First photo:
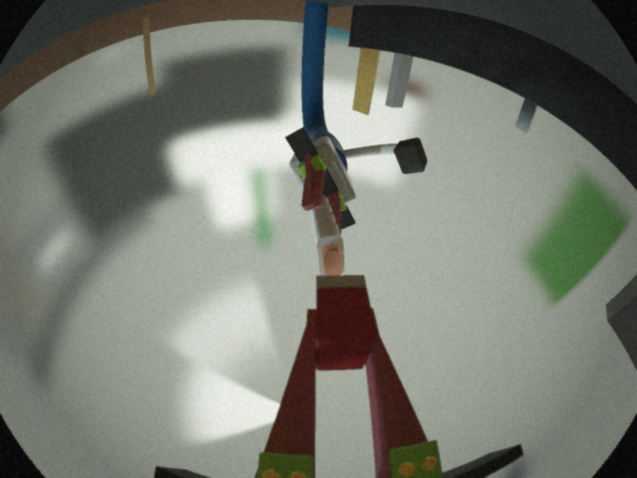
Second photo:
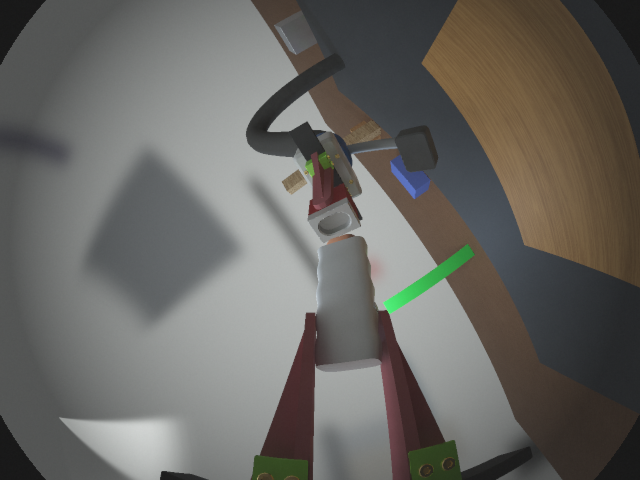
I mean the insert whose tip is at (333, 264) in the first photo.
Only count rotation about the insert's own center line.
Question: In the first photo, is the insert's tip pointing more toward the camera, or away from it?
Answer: Toward

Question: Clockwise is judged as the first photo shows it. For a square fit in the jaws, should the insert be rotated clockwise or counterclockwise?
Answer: Counterclockwise

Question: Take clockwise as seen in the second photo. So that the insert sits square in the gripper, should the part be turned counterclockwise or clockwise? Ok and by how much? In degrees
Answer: Clockwise, 22.9°

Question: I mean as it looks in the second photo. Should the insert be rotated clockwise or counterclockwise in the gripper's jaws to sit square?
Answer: Clockwise

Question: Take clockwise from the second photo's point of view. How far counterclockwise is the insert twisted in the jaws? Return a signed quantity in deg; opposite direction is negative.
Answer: +22.9
